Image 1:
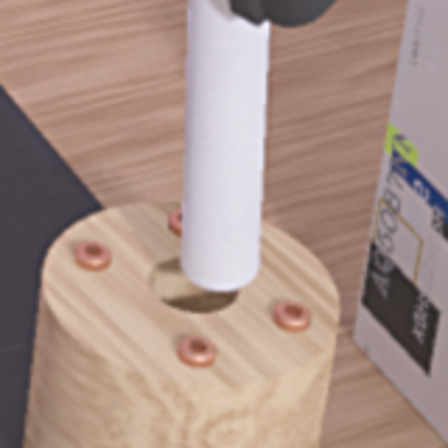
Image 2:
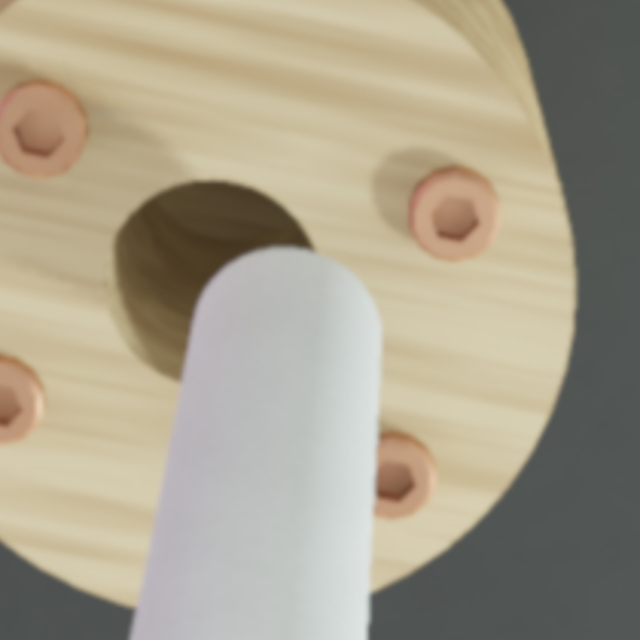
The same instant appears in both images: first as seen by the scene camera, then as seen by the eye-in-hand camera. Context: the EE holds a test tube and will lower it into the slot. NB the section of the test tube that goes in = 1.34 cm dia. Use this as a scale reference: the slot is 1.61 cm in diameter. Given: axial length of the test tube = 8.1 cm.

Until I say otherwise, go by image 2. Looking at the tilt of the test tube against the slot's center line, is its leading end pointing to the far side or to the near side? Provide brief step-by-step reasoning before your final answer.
Leading end at (287, 330)
30 mm back along its center line: (261, 539)
If it were straight, that would be at (279, 500)
The difference has a component of 40.6 px to the far side
At about 14.96 px/mm, that's 40.6 / 14.96 = 2.7 mm
Its back end leans asin(2.7 / 30) = 5° that way, so its leading end points to the near side
So: Near side

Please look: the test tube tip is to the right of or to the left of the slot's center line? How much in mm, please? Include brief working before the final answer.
Leading end at (287, 330), slot at (213, 286)
Gap along the axis ≈ 7.2 mm
Pushed straight in, it lands at (289, 296)
Its miss has a component of 76.7 px right
Scale that way ≈ 13.55 px/mm
Offset = 76.7 / 13.55 = 5.7 mm
So: 5.7 mm right

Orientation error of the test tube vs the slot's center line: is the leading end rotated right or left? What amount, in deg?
2° right

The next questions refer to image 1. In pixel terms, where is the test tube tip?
(219, 268)

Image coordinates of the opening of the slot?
(193, 285)

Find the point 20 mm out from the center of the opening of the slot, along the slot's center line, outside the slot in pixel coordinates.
(206, 191)

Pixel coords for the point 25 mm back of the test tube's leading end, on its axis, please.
(223, 152)

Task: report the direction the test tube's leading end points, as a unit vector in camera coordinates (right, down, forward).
[0.03, 0.88, 0.48]

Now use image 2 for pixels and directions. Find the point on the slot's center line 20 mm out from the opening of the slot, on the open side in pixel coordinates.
(200, 385)

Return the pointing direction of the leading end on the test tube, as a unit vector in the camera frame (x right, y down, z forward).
[0.04, -0.57, 0.82]

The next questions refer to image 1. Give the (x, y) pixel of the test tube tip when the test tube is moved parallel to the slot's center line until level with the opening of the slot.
(214, 302)

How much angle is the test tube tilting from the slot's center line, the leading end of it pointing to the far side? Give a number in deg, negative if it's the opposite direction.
3

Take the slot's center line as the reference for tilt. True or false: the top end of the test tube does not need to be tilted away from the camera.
False
